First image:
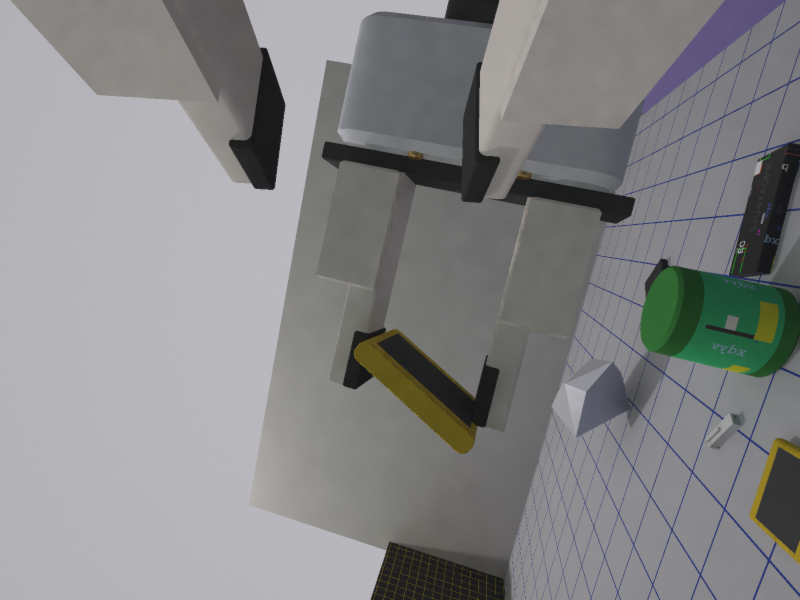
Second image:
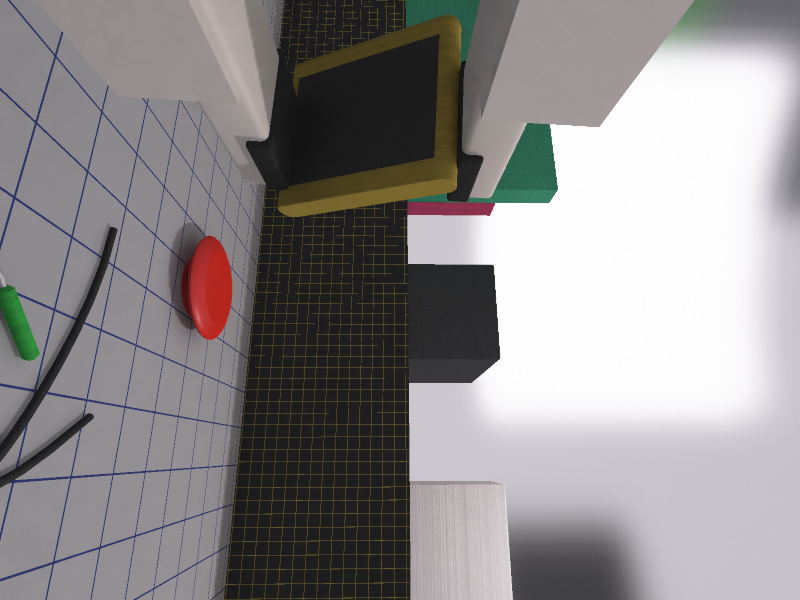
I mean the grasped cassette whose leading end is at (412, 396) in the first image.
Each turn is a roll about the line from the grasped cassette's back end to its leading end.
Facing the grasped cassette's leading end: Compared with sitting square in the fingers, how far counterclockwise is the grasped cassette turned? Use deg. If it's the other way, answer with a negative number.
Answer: -27.0

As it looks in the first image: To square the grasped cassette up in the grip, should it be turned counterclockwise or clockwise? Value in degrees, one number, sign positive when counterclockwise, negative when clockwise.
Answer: 27.0

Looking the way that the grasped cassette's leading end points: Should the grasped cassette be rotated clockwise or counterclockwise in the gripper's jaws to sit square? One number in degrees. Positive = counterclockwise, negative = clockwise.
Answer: -27.0

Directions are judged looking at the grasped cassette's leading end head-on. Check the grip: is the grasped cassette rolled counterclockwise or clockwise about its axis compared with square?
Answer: Clockwise
